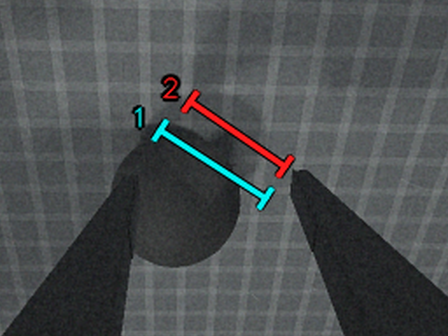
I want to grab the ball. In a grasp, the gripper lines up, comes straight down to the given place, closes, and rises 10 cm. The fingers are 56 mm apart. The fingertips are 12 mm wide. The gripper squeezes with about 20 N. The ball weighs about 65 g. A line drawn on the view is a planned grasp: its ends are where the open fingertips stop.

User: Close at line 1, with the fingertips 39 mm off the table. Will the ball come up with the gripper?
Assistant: No
